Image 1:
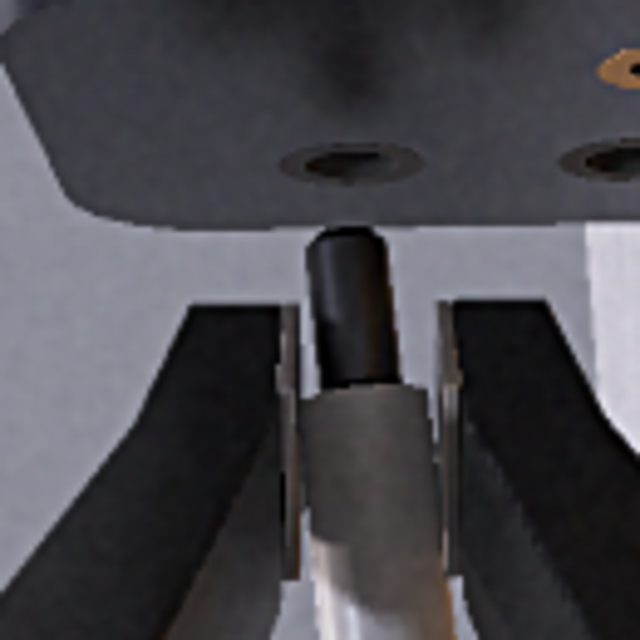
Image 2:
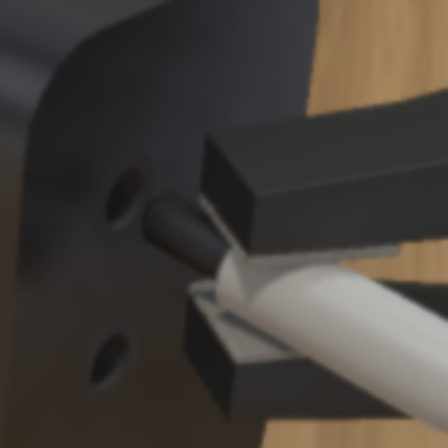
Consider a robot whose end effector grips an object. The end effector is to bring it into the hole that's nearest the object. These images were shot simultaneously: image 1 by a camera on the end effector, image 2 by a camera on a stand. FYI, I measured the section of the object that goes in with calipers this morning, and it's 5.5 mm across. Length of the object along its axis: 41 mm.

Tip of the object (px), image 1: [344, 233]
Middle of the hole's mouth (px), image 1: [351, 164]
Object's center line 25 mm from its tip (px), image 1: [385, 613]
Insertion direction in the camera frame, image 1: [-0.02, -0.98, 0.19]
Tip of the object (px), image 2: [153, 213]
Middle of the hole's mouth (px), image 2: [124, 198]
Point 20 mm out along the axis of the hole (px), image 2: [296, 274]
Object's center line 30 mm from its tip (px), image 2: [417, 362]
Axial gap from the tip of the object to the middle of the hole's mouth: 4 mm
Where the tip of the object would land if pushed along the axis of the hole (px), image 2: [117, 197]
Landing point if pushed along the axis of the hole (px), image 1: [343, 169]

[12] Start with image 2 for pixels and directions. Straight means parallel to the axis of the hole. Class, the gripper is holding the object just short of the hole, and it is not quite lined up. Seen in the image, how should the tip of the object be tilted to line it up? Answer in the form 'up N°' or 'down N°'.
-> down 4.8°

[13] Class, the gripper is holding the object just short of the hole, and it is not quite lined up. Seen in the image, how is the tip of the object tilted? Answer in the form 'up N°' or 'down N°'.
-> up 4.8°

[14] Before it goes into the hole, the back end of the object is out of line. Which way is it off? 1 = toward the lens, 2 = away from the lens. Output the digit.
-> 2

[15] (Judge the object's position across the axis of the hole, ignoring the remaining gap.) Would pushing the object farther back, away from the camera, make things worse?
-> No

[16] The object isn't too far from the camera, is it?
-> No, it isn't.
